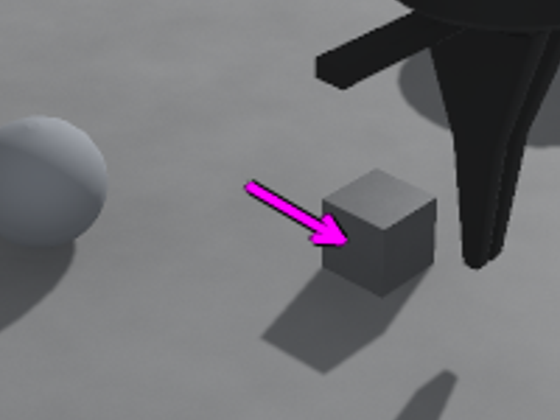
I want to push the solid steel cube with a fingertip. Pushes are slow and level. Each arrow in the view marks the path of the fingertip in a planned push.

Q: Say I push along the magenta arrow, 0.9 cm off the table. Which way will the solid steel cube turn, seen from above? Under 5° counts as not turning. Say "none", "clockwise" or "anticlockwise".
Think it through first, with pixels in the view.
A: The push goes from [250, 187] to [340, 239].
In the view, it goes mostly right.
The center of mass is at [379, 231]. Projected to the push's height, it's at [378, 239].
The push's line passes below the center of mass.
Pushing right, below the center of mass, turns it counterclockwise.
Answer: anticlockwise
